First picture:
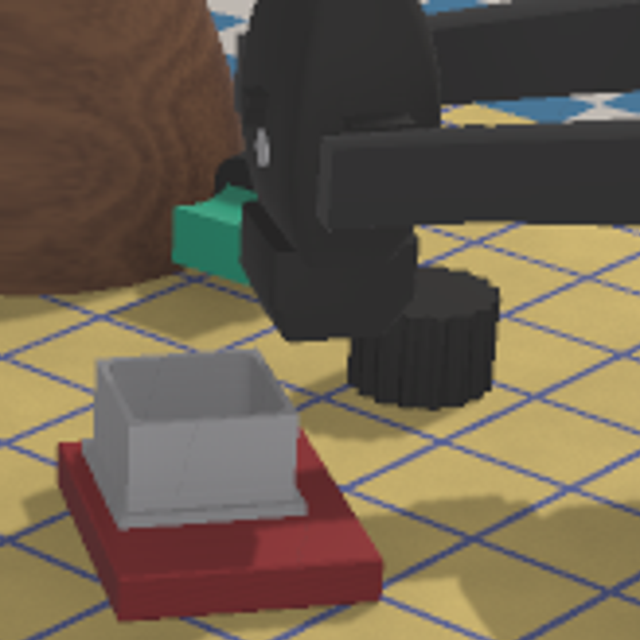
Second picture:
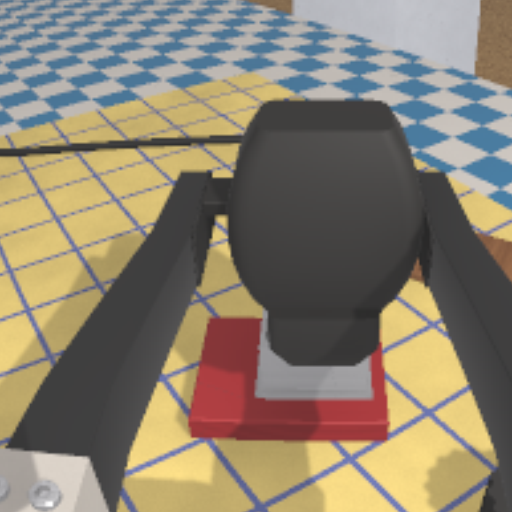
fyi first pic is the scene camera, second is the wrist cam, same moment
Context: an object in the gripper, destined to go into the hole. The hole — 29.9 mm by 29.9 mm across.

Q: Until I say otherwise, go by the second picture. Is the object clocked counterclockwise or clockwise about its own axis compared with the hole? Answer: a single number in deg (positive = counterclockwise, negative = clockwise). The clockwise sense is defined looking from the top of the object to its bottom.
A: 1
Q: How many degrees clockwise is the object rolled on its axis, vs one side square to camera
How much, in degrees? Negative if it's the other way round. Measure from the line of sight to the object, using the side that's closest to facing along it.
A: -1
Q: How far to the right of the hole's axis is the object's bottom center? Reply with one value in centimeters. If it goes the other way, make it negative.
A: 0.27
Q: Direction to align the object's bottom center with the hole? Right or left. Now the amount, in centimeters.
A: left, 0.27 cm
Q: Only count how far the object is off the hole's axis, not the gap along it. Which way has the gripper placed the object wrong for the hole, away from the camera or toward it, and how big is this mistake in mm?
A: Toward the camera, 25.6 mm.
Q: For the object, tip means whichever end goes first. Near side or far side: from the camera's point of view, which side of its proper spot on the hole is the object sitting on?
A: Near side
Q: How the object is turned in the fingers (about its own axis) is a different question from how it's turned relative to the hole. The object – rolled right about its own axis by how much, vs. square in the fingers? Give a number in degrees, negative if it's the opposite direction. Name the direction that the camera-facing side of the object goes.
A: 0
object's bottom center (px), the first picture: (322, 320)
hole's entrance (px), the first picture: (195, 386)
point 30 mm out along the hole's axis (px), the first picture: (201, 239)
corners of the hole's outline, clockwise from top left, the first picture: (104, 361), (251, 351), (288, 411), (136, 422)
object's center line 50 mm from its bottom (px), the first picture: (340, 67)
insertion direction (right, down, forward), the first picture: [0.01, 0.83, 0.55]
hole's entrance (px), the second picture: (314, 313)
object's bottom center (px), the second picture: (323, 341)
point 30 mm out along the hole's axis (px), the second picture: (314, 234)
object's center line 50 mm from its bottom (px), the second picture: (324, 184)
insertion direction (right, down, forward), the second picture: [0.00, 0.87, 0.49]
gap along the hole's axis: 1.09 cm
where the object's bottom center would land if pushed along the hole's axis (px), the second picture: (322, 368)
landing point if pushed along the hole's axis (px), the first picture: (319, 371)
